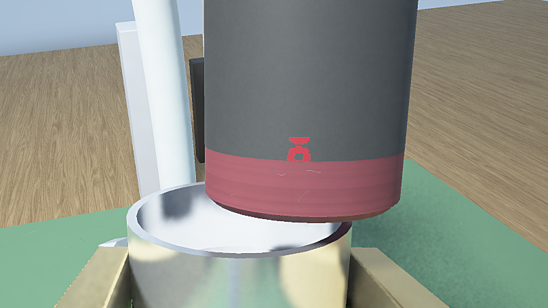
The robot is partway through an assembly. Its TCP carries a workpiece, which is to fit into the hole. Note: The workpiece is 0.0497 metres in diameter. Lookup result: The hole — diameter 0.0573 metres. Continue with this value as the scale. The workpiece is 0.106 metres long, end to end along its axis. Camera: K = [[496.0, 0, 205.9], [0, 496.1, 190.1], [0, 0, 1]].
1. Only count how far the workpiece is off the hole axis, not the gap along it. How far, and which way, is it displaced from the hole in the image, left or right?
16.4 mm right
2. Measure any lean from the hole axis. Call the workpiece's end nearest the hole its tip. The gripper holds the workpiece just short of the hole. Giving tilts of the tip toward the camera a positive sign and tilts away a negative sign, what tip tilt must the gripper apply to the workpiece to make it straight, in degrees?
-4°
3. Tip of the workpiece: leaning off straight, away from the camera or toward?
Toward
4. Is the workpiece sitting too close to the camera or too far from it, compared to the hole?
Too close
